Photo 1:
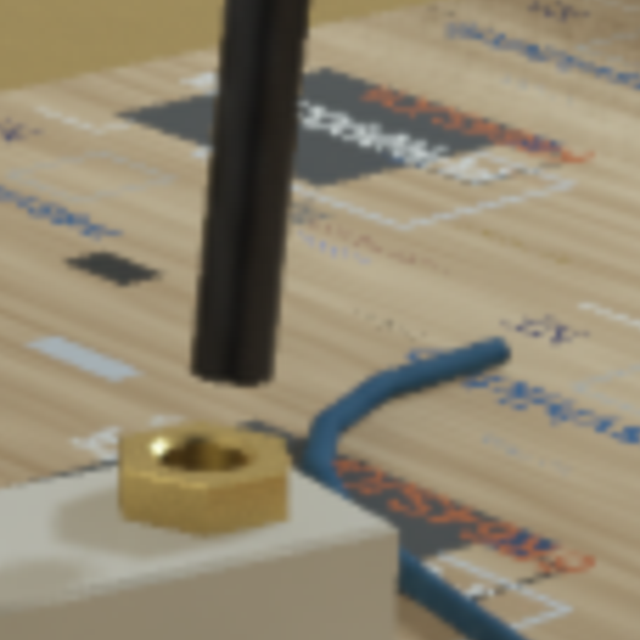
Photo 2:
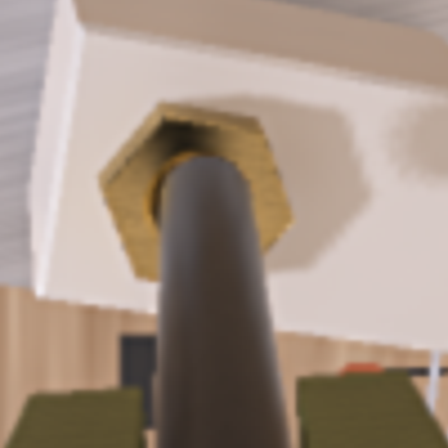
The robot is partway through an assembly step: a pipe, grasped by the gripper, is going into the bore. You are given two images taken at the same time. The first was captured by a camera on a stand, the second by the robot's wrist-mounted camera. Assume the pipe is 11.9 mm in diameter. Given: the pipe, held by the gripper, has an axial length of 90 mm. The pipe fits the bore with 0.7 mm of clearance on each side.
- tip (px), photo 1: (231, 374)
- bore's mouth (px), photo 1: (204, 452)
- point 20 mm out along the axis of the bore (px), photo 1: (206, 317)
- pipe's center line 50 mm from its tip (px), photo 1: (265, 22)
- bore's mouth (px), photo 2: (199, 206)
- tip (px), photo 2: (206, 201)
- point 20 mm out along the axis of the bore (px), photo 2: (218, 254)
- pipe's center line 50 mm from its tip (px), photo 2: (217, 354)
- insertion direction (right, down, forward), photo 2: [-0.18, -0.41, 0.89]
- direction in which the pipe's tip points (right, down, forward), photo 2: [-0.08, -0.42, 0.90]
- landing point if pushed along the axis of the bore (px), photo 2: (195, 173)
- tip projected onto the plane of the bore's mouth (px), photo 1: (229, 461)

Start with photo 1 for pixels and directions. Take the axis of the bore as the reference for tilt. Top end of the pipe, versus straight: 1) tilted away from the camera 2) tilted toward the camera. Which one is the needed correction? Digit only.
2

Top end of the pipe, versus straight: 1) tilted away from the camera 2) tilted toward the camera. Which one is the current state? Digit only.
1

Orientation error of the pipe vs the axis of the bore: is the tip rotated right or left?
left

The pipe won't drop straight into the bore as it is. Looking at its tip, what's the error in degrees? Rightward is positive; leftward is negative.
-4.1°

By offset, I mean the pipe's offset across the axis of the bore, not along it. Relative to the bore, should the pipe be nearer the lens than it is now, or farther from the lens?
Farther

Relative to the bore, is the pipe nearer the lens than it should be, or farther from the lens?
Nearer

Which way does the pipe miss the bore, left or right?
right

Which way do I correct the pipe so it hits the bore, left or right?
left

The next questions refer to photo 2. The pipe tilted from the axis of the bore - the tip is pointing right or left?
right
